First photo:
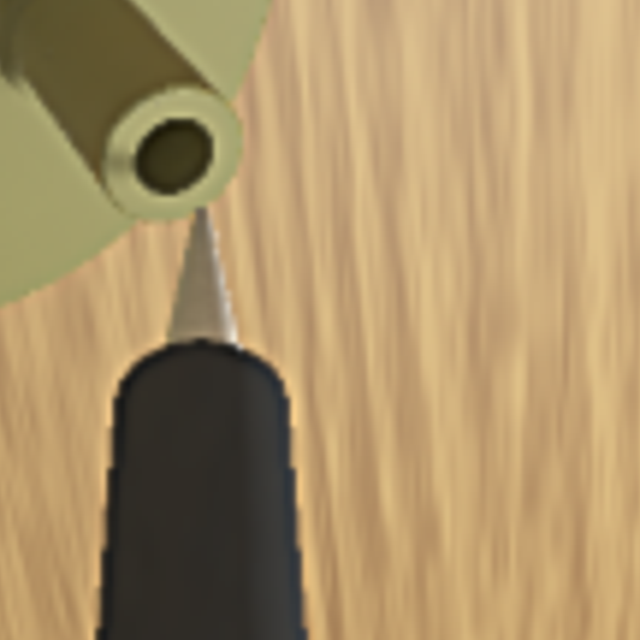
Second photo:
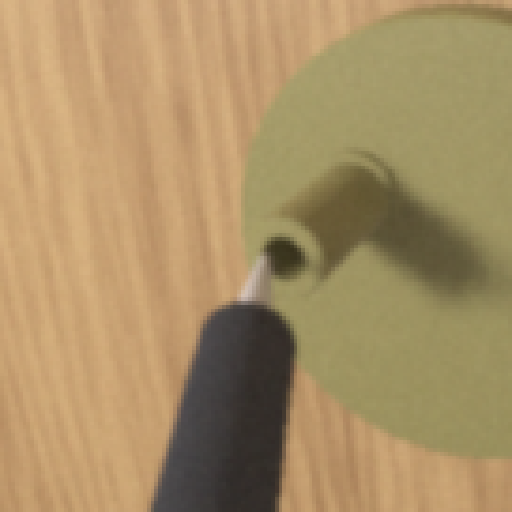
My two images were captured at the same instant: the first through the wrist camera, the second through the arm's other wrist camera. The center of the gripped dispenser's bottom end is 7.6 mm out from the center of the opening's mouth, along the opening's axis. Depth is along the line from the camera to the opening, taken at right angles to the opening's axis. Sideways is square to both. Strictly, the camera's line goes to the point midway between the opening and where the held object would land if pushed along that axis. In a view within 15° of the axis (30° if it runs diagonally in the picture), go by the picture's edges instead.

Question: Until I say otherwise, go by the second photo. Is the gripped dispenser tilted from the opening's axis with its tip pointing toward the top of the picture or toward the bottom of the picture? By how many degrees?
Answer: up, 14.6°
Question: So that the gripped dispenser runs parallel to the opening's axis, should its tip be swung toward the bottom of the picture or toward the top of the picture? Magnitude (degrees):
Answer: down, 14.6°
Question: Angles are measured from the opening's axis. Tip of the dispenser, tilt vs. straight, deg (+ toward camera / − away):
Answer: -16.7°
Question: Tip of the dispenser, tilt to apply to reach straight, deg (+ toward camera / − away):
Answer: 16.7°
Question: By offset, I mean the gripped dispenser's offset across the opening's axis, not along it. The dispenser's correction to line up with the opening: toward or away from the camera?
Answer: Away
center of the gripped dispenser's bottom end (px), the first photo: (201, 213)
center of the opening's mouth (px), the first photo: (174, 156)
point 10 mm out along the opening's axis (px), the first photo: (208, 198)
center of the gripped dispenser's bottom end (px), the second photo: (264, 259)
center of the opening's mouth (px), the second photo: (283, 258)
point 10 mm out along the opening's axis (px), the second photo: (260, 279)
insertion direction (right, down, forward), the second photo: [0.33, -0.24, 0.91]
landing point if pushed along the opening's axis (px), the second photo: (282, 243)
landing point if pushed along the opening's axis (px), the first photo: (175, 181)
